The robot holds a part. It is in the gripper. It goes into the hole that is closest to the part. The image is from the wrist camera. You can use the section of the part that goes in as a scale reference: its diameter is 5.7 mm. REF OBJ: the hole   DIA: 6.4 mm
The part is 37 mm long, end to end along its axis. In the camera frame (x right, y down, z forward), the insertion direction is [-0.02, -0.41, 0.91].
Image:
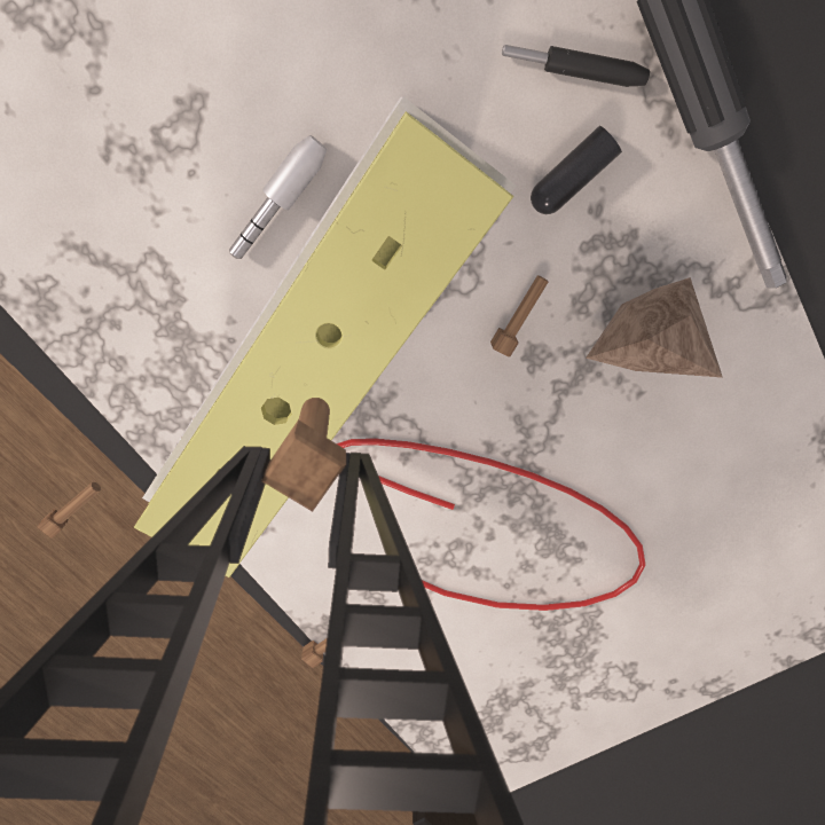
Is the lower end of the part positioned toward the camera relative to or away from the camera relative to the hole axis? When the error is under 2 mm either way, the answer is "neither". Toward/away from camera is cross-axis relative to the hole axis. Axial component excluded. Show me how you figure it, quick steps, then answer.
Tip at (315, 410), hole at (329, 335)
Gap along the axis ≈ 38.9 mm
Pushed straight in, it lands at (331, 347)
Its miss has a component of 10.5 px away from the camera
Scale that way ≈ 3.75 px/mm
Offset = 10.5 / 3.75 = 2.8 mm
So: away

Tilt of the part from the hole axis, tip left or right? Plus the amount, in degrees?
left, 1 deg

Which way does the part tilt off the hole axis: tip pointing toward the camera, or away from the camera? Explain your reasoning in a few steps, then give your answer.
Tip at (315, 410)
30 mm back along its center line: (306, 458)
If it were straight, that would be at (296, 487)
The difference has a component of 28.3 px toward the camera
At about 5.41 px/mm, that's 28.3 / 5.41 = 5.2 mm
Its tail end leans asin(5.2 / 30) = 10° that way, so its tip points away from the camera
So: away

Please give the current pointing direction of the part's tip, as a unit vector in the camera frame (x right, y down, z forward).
[-0.09, -0.26, 0.96]

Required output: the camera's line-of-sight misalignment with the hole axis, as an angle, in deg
19 deg
